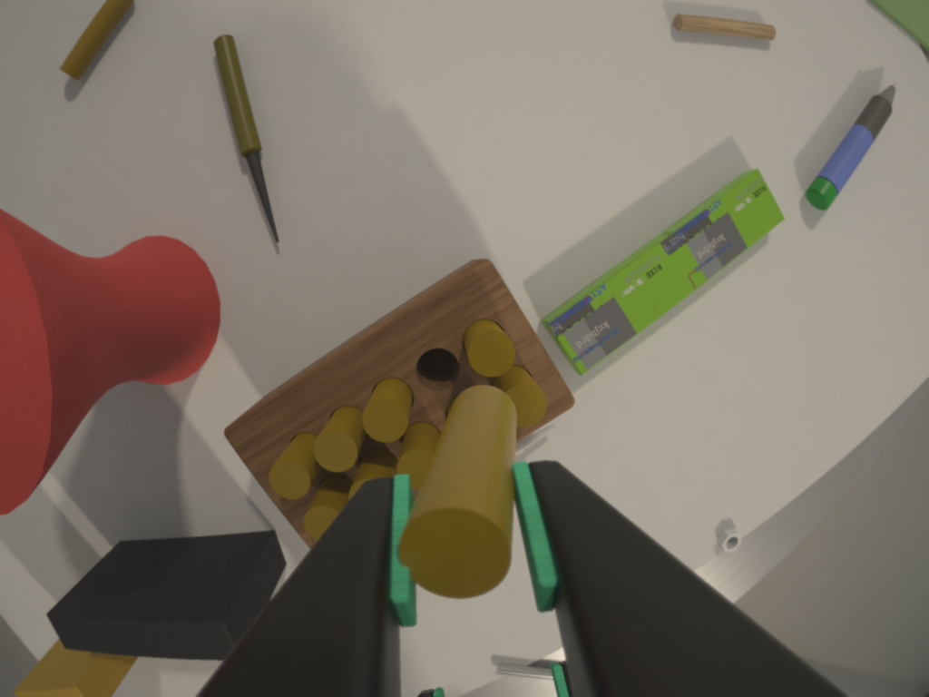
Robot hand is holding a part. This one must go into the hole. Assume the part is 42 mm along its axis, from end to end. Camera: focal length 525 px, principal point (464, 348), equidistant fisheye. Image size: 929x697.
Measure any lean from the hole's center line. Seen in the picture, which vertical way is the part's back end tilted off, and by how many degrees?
Down, 3°

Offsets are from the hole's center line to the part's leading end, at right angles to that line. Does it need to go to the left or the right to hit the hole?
left

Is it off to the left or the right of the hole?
right

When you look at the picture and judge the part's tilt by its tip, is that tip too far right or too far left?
The tip is too far right.

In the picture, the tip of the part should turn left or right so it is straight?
left

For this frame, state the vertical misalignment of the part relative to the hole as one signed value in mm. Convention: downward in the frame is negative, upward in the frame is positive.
+4 mm

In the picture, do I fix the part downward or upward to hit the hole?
Fix it downward in the picture.
